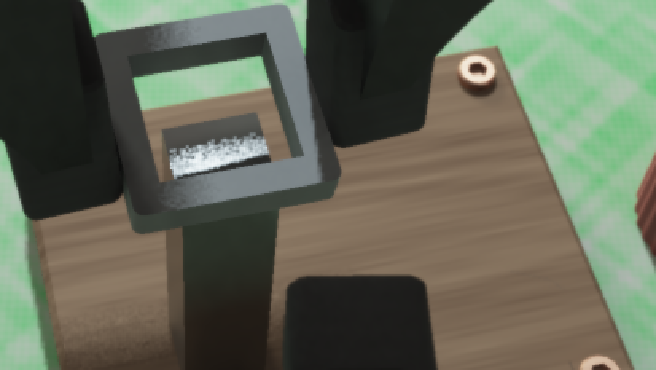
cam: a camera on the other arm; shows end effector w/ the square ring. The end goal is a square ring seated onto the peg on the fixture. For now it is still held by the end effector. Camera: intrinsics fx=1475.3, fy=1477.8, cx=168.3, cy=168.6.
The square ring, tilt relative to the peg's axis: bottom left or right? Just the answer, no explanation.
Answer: Left
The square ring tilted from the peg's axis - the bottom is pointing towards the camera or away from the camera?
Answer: Away
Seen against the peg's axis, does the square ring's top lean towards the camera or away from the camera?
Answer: Towards
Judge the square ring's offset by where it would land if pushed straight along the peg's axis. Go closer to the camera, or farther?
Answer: Farther.
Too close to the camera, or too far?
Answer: Too close.
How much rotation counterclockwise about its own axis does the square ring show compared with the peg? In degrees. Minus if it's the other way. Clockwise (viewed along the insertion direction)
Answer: 1
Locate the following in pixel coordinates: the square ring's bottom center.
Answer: (210,127)
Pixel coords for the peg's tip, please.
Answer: (220,160)
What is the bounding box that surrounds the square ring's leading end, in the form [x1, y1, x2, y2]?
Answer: [89, 26, 336, 237]
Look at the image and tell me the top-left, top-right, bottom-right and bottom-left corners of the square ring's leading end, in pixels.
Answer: (89,58), (282,26), (336,199), (133,237)
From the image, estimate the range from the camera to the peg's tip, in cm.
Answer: 15.9 cm
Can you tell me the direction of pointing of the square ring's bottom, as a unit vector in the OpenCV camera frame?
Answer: [-0.06, 0.46, 0.89]
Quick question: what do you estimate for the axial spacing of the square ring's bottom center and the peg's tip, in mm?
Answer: 9 mm
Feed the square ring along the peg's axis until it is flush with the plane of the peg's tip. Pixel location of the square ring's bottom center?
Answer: (210,174)
